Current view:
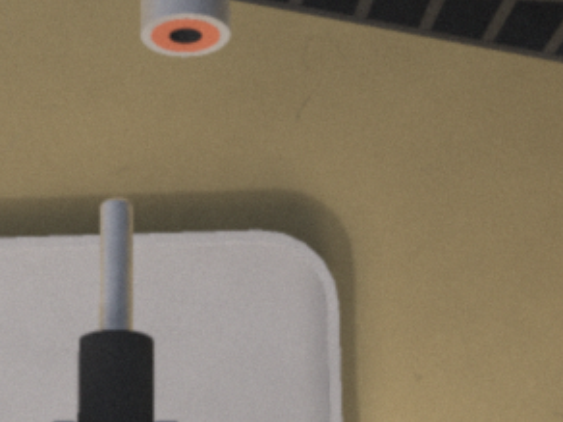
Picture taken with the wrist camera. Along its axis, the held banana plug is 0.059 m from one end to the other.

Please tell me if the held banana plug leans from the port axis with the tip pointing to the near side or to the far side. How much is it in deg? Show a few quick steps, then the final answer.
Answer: Tip at (116, 202)
20 mm back along its center line: (116, 357)
If it were straight, that would be at (114, 359)
The difference has a component of 2.3 px to the near side
At about 2.01 px/mm, that's 2.3 / 2.01 = 1.1 mm
Its tail end leans asin(1.1 / 20) = 3° that way, so its tip points to the far side
Answer: 3° to the far side
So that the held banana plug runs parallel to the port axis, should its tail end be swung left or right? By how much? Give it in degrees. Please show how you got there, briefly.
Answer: Tip at (116, 202)
20 mm back along its center line: (116, 357)
If it were straight, that would be at (114, 359)
The difference has a component of 2.2 px right
At about 8.46 px/mm, that's 2.2 / 8.46 = 0.3 mm
Its tail end leans asin(0.3 / 20) = 1° that way, so its tip points left
Answer: 1° left
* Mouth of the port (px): (185, 35)
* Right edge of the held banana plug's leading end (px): (128, 202)
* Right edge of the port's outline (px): (202, 35)
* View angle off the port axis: 62°
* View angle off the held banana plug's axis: 66°
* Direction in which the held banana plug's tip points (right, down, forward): [0.01, -0.93, 0.36]
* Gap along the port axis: 22.8 mm
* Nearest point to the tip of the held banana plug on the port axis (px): (185, 201)
